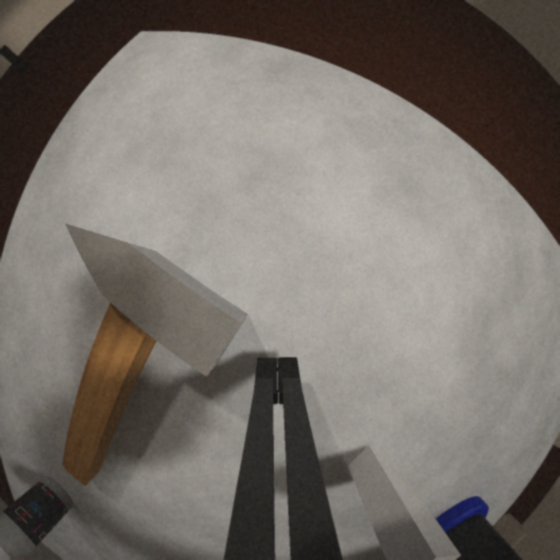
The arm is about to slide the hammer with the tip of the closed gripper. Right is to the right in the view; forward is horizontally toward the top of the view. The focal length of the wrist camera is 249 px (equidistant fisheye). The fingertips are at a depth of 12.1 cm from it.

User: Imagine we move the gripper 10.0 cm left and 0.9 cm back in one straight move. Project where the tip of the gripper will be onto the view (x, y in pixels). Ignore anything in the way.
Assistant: [110, 365]

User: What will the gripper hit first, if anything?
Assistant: The hammer

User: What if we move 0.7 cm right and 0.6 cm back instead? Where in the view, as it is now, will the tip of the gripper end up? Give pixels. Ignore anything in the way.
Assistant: [290, 374]
